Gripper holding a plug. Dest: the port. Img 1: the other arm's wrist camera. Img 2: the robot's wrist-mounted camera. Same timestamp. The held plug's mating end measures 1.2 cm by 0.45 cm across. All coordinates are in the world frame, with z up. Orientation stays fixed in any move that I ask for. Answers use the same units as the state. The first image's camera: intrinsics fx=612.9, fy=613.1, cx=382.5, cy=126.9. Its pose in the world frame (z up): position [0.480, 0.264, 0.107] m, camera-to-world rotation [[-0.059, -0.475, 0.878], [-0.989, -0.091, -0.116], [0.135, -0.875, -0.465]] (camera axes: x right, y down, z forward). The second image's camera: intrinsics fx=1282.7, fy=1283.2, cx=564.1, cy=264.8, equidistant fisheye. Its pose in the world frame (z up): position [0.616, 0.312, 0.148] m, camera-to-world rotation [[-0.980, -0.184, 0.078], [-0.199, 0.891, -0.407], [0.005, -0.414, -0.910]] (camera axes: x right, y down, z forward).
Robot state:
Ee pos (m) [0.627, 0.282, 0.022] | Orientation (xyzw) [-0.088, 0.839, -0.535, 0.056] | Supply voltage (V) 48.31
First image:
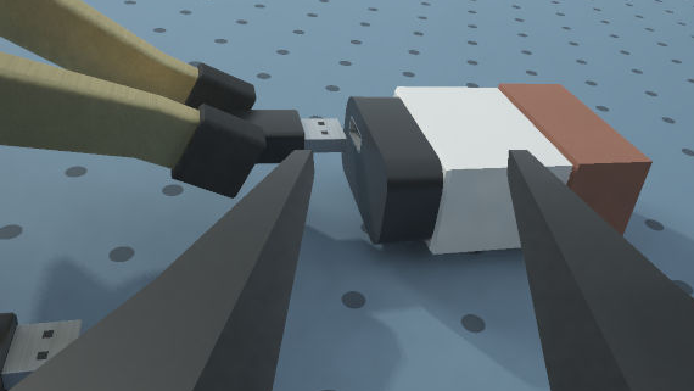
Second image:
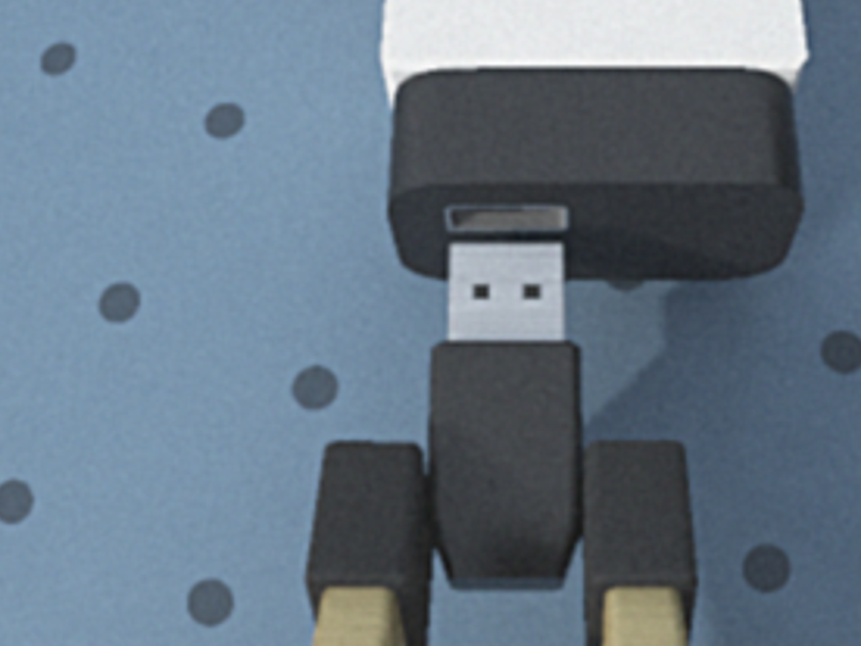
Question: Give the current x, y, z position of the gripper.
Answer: [0.627, 0.282, 0.022]

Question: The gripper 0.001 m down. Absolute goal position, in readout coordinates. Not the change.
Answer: [0.627, 0.282, 0.021]
